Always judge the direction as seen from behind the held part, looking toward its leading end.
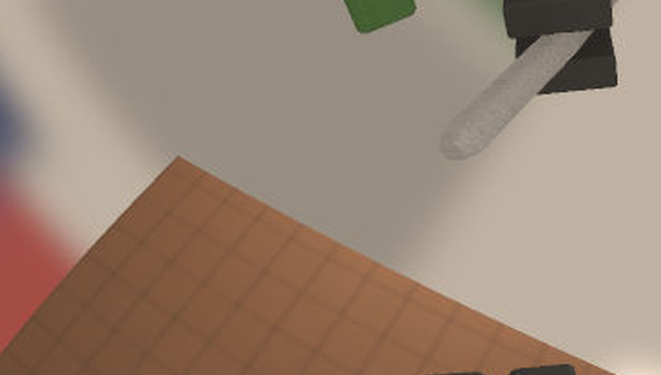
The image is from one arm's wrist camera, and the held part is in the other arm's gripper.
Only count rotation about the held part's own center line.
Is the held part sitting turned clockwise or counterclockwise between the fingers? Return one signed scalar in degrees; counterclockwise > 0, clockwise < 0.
-19
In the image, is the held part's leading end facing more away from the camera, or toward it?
toward
